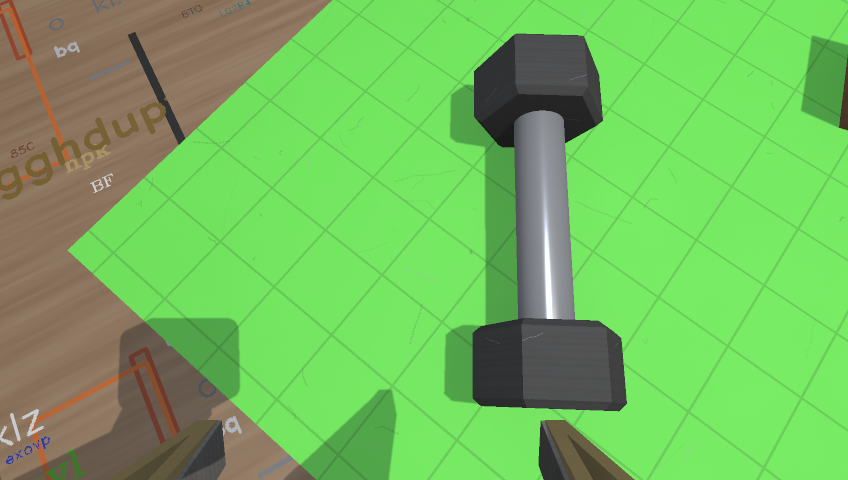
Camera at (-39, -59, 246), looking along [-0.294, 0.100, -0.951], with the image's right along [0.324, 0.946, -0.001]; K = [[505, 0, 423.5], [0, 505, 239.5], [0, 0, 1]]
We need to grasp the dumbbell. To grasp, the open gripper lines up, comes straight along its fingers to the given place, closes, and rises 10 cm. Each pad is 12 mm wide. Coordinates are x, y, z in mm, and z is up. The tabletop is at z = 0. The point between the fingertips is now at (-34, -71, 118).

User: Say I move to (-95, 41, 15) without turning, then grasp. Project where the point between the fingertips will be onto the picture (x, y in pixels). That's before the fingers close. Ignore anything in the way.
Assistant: (581, 220)

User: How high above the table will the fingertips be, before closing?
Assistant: 15 mm

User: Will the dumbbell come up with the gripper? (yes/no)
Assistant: yes

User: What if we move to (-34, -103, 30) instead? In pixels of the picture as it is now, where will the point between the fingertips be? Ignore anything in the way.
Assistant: (323, 454)

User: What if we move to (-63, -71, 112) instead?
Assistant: (349, 326)

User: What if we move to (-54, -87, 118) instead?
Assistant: (295, 382)

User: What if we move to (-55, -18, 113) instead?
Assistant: (549, 291)
